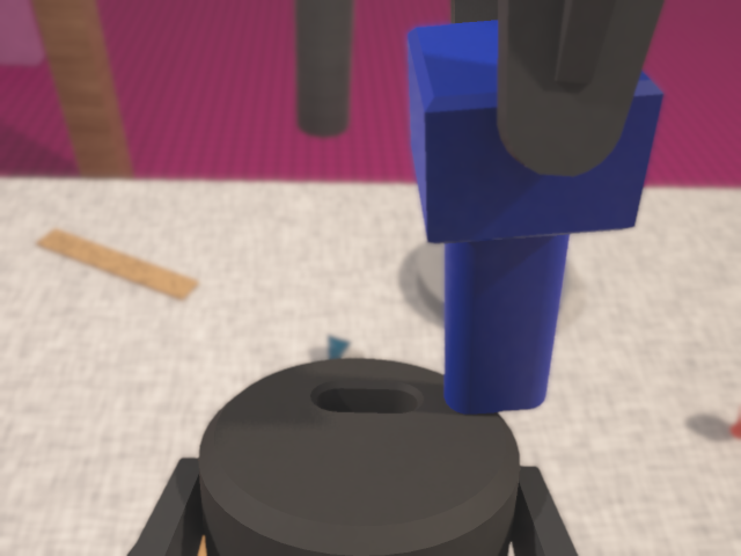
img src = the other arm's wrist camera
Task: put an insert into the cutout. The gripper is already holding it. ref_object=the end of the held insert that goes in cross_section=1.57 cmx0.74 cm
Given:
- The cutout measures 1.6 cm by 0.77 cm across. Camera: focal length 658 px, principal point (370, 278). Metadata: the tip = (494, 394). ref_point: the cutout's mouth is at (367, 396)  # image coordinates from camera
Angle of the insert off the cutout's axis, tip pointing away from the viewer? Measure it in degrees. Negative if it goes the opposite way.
18

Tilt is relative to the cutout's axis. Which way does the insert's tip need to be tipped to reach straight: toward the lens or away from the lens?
Toward the lens, by 18°.

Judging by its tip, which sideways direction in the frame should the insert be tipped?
Left

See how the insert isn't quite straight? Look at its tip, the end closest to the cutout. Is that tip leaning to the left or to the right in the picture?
Right
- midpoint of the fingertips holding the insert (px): (513, 150)
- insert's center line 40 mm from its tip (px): (511, 165)
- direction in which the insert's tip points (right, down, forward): [0.07, 0.78, 0.62]
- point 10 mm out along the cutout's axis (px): (368, 339)
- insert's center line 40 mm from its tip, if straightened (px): (523, 132)
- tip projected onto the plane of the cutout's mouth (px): (493, 404)
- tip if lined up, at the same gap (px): (367, 387)
